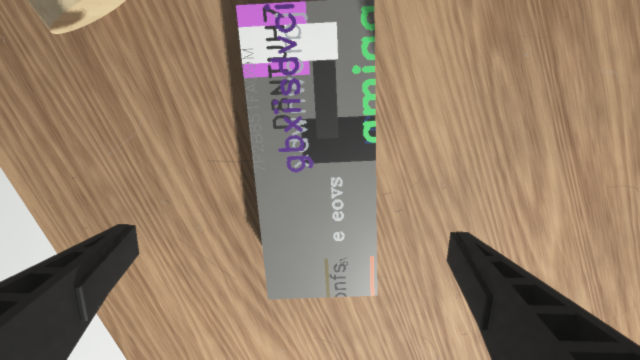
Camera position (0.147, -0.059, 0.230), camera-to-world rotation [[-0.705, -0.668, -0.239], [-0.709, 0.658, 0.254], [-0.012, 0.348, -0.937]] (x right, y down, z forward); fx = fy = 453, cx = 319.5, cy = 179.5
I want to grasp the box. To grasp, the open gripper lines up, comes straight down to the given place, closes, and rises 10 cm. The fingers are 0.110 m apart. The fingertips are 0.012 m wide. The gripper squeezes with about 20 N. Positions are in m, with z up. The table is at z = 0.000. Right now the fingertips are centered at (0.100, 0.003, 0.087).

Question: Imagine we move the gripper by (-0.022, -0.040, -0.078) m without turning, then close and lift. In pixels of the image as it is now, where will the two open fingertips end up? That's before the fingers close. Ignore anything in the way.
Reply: (280, 145) and (498, 150)

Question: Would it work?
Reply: No.
